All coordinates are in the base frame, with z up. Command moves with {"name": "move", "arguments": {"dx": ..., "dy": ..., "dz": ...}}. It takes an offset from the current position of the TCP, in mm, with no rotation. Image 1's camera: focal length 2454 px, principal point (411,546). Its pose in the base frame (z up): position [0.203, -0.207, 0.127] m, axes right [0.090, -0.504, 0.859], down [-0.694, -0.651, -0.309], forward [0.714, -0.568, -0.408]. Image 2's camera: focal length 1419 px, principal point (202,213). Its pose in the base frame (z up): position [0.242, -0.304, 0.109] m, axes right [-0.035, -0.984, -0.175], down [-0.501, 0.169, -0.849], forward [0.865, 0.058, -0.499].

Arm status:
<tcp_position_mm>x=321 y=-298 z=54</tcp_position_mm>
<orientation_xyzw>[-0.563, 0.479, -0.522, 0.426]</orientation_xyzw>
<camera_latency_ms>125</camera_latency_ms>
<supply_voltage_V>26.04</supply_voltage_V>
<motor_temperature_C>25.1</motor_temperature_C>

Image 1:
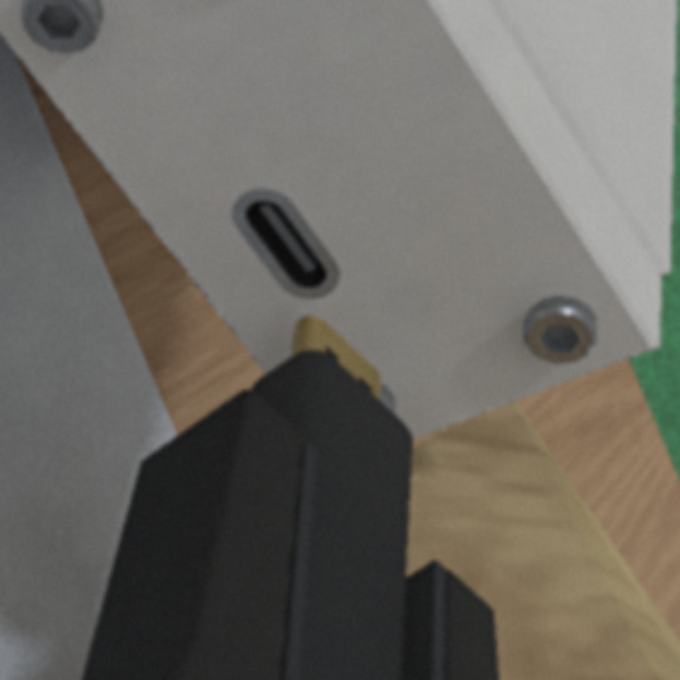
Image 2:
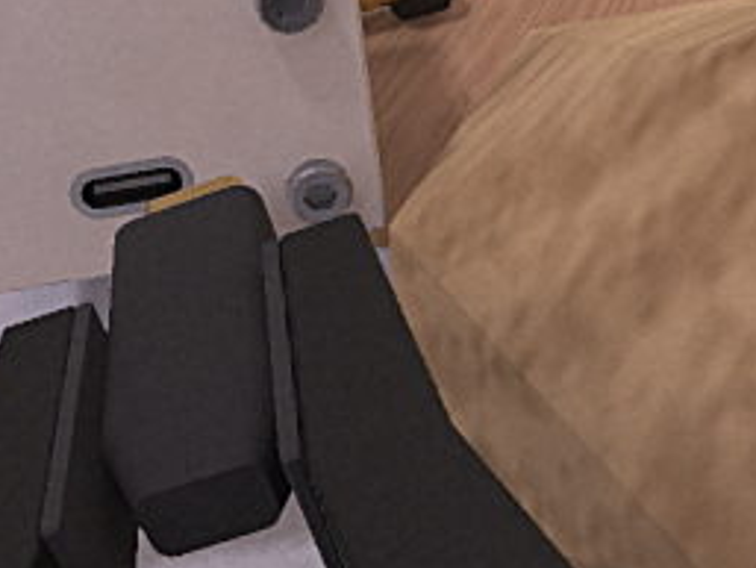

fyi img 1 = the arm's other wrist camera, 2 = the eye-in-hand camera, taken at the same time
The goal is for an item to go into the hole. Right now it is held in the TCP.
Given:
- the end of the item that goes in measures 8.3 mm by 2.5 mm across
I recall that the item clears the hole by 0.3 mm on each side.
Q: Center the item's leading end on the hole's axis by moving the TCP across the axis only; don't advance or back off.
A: {"name": "move", "arguments": {"dx": 0, "dy": 6, "dz": -2}}
